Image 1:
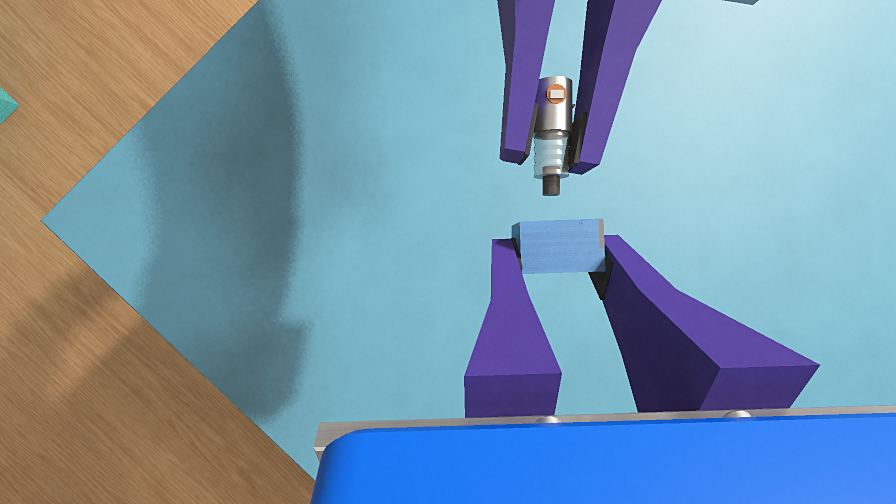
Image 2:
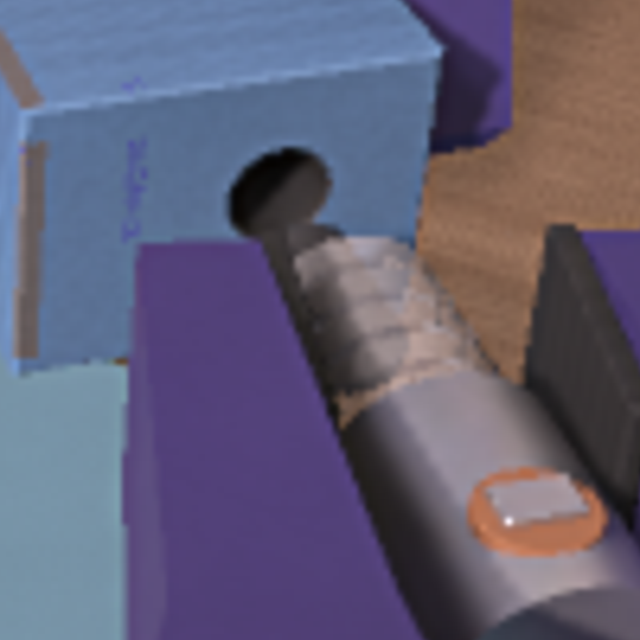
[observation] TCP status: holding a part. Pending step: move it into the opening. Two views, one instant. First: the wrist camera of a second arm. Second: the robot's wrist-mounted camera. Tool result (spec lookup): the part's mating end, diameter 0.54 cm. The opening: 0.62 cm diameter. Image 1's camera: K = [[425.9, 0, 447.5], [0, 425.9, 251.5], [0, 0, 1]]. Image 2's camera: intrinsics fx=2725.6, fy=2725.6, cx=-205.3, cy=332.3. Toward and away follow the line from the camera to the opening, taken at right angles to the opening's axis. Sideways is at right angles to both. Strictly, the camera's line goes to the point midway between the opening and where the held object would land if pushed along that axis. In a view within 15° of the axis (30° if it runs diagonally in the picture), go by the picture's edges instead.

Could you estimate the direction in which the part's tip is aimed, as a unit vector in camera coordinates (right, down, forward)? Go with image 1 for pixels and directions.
[-0.01, 1.00, 0.00]
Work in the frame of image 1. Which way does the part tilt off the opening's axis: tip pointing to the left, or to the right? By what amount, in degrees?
2° left
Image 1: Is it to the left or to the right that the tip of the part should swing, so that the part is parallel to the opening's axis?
right
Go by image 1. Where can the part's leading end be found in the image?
[551, 195]
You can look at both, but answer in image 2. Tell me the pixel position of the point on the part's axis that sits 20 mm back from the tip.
[438, 483]
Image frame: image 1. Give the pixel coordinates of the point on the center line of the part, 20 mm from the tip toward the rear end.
[551, 132]
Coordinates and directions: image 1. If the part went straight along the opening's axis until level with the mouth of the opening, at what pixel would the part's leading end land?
[551, 221]
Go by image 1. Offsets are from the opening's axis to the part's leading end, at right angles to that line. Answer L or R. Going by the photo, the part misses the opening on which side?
R
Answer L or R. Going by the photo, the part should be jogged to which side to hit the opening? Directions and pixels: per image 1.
L
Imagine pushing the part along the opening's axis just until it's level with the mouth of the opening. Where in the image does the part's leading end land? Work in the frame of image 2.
[249, 180]
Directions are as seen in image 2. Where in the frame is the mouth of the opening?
[278, 195]
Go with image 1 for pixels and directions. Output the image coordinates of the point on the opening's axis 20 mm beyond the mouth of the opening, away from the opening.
[542, 160]
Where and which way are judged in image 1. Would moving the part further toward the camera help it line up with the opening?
No
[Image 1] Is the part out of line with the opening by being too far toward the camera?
Yes
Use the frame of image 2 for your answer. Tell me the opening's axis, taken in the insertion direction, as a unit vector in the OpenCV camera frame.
[-0.23, -0.57, 0.79]
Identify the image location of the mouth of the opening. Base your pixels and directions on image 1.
[544, 222]
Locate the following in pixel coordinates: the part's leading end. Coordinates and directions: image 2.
[303, 261]
